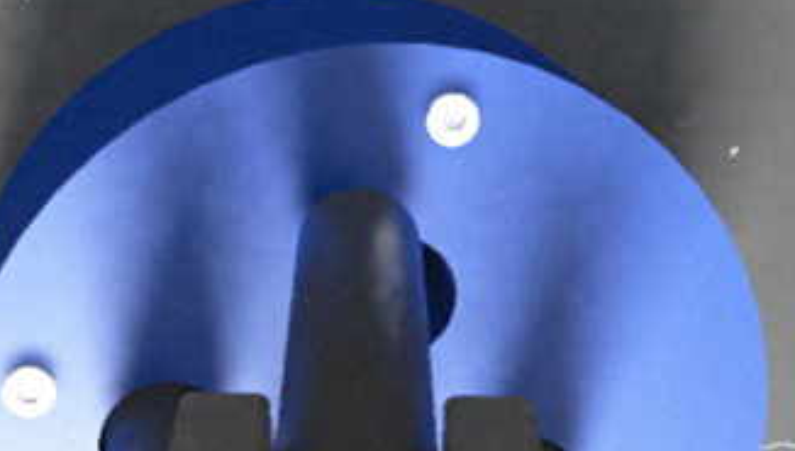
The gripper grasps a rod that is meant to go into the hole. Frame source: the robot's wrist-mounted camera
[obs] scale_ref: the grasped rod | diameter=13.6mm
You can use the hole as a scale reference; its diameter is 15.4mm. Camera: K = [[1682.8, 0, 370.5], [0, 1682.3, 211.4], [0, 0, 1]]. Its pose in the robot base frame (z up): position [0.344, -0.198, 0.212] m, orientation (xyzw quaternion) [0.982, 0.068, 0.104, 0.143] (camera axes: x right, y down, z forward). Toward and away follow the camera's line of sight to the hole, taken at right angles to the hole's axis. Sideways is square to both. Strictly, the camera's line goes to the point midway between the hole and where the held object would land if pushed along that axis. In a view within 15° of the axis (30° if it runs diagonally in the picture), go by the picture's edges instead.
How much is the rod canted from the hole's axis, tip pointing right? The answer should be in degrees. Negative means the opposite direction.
10
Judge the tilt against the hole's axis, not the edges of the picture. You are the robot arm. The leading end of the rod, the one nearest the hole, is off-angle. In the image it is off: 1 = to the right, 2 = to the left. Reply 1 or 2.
1
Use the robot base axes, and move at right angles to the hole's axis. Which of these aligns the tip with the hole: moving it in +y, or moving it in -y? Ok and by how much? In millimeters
7 mm -y
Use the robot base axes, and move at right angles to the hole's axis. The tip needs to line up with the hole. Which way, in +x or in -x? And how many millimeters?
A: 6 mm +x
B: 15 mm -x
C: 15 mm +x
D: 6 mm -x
A
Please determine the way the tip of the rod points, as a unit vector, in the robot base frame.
[0.17, 0.07, -0.98]
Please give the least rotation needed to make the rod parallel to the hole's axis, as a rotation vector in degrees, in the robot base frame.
[-4, 10, 0]
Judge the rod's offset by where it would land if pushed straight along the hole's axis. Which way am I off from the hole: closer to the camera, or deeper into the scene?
Closer to the camera.
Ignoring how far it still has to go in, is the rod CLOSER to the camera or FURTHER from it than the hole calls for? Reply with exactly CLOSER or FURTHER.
CLOSER
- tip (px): (359, 246)
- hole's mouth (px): (391, 299)
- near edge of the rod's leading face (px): (330, 194)
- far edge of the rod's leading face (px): (387, 297)
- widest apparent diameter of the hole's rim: 134 px
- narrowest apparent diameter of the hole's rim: 123 px
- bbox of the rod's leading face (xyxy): [297, 188, 420, 303]
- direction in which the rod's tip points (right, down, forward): [0.00, -0.33, 0.94]
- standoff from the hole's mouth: 5 mm
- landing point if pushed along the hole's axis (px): (350, 232)
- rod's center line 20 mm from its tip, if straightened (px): (395, 310)
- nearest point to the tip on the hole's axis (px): (400, 315)
